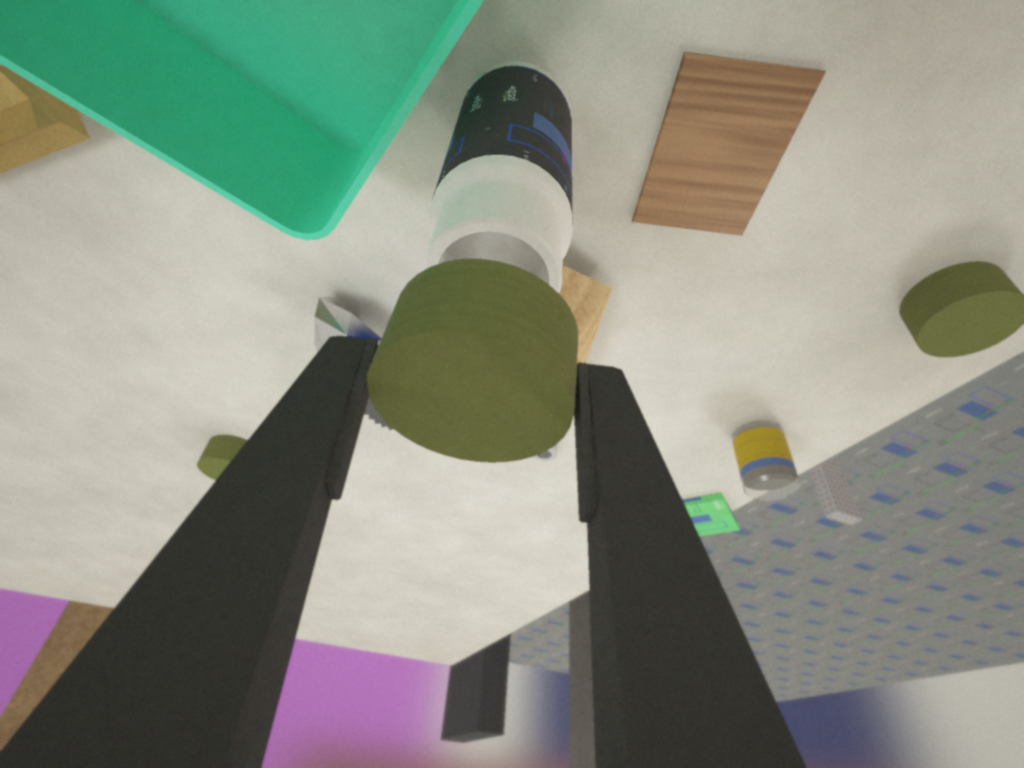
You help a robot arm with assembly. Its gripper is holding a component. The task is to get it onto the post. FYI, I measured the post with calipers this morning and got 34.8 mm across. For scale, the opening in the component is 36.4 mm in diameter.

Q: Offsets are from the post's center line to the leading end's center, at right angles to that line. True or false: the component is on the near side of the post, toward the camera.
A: True

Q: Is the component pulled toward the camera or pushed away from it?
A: pulled

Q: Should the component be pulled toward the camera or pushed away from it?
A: pushed

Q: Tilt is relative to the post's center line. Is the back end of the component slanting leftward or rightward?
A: It slants leftward.

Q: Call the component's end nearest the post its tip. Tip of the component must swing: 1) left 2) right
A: 1
